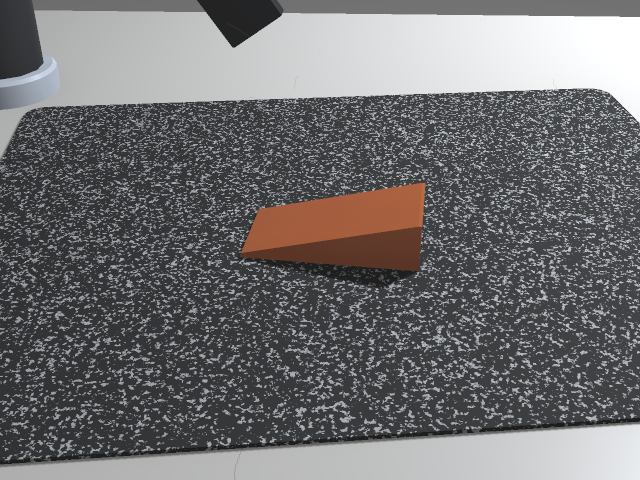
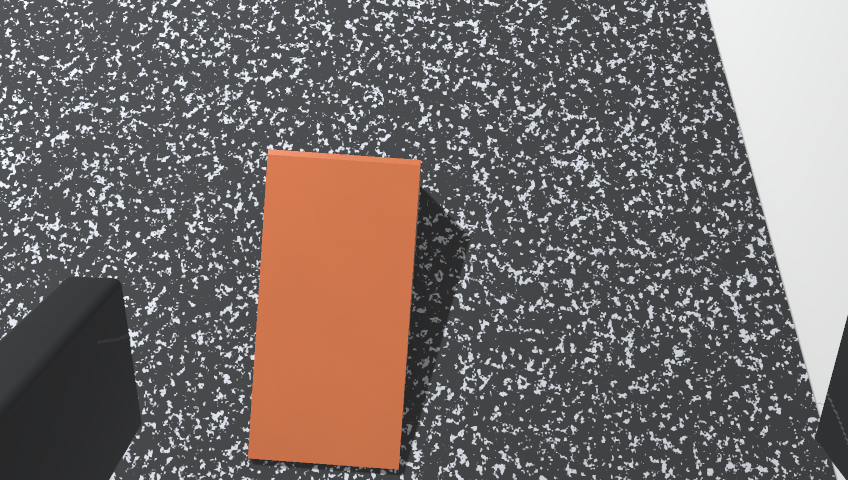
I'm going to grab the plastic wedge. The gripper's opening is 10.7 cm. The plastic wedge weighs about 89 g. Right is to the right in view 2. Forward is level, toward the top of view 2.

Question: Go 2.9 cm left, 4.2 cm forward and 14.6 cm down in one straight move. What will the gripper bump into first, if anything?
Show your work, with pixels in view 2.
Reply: Path of the gripper's tip: (482, 362) to (363, 269)
Height above the table: 16.5 cm to 1.9 cm
Nothing is in the way.
Answer: Nothing
